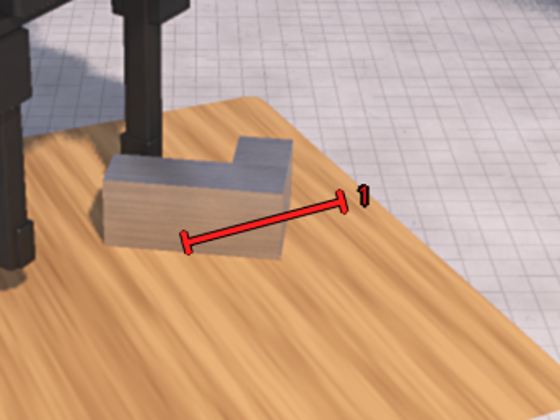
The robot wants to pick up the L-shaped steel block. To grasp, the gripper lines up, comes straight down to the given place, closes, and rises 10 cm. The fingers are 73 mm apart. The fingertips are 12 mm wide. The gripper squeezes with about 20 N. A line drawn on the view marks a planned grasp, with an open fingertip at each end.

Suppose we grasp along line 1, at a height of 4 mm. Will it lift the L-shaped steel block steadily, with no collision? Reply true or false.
false
